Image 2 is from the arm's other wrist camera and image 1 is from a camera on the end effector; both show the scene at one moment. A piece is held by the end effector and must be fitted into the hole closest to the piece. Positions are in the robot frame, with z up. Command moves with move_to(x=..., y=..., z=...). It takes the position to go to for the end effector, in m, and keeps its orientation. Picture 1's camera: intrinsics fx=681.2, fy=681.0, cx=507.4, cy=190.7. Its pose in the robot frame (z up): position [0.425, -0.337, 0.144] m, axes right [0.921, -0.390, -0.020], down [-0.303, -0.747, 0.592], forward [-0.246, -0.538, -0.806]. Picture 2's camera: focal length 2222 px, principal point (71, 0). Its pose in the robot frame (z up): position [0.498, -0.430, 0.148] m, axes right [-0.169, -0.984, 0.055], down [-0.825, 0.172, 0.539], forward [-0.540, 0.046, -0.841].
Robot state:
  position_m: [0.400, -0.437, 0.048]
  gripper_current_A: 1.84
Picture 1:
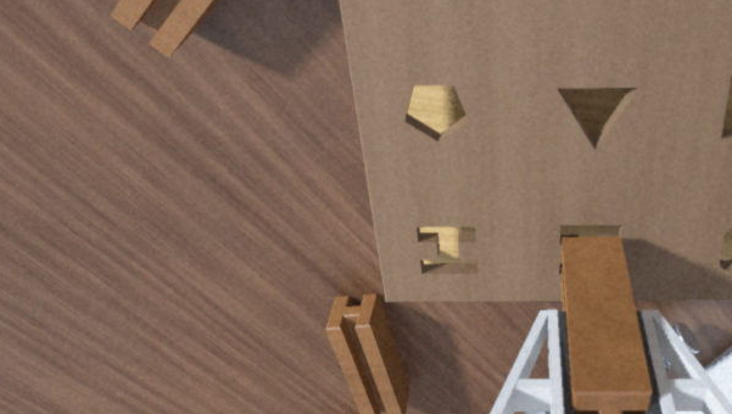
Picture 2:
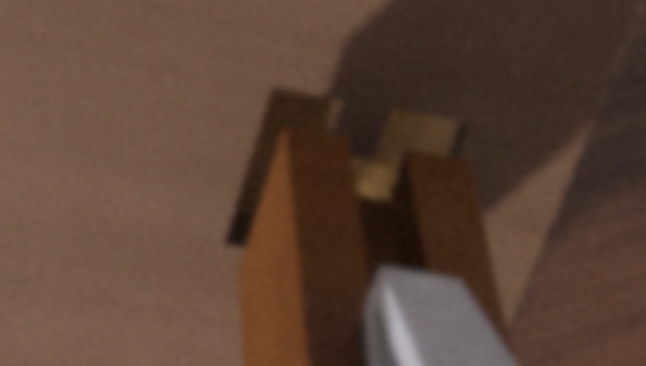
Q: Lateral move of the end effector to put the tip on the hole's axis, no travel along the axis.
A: move_to(x=0.400, y=-0.437, z=0.048)
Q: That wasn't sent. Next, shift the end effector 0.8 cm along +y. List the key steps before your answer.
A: Now at [0.400, -0.437, 0.048]
Move by [0.000, 0.008, 0.000]
x: 0.400 + 0.000 = 0.400
y: -0.437 + 0.008 = -0.429
z: 0.048 + 0.000 = 0.048
Answer: move_to(x=0.400, y=-0.429, z=0.048)
